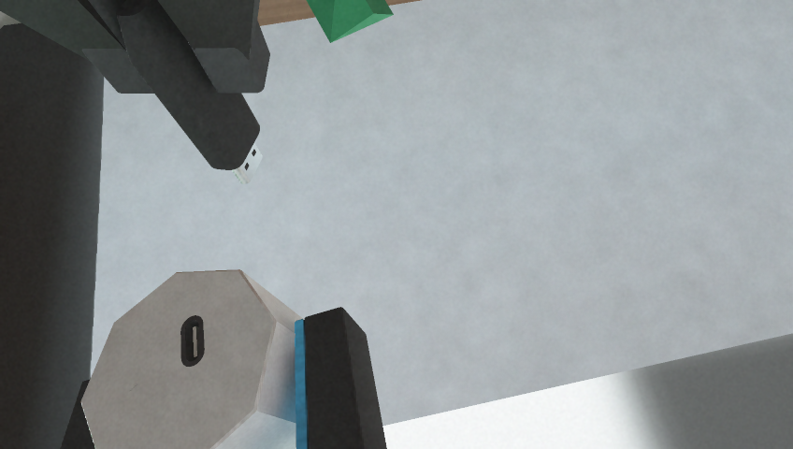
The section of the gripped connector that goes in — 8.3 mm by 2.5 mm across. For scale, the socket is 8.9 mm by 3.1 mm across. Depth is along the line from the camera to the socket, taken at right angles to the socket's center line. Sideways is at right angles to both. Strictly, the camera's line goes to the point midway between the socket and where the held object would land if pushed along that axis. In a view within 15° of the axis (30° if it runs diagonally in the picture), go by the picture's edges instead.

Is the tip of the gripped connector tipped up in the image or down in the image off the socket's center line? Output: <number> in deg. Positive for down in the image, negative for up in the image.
+4.5

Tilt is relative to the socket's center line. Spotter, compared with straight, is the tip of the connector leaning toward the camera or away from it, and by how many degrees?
Away from the camera, 4.3°

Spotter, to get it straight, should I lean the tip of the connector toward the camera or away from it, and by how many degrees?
Toward the camera, 4.3°

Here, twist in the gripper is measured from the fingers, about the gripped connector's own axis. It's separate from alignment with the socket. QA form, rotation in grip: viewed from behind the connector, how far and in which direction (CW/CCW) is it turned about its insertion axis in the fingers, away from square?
12.4° CW

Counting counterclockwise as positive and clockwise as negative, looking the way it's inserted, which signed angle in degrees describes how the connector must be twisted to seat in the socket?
31.3°

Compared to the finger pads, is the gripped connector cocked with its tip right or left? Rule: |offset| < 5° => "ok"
right
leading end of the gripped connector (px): (251,169)
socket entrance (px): (192,340)
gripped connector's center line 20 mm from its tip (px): (202,94)
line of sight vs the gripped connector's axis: 47.7°
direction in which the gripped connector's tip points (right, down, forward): [0.14, 0.53, 0.84]
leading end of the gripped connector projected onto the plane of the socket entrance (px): (278,201)
